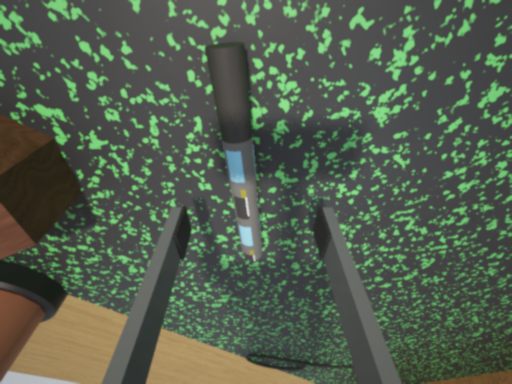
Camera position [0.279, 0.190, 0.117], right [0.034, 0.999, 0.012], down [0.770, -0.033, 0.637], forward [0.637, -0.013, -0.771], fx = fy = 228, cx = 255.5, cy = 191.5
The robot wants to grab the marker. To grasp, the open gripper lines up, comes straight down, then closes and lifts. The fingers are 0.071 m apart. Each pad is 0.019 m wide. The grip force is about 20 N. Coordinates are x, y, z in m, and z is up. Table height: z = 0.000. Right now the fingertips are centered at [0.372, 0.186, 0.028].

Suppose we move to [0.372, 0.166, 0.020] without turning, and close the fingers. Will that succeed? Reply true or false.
false

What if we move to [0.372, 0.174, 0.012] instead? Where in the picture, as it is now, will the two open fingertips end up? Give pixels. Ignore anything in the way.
[176, 200] and [291, 200]

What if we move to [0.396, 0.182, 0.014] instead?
[196, 228] and [301, 228]

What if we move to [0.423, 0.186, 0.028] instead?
[205, 269] and [305, 268]

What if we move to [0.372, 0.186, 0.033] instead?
[187, 225] and [317, 225]
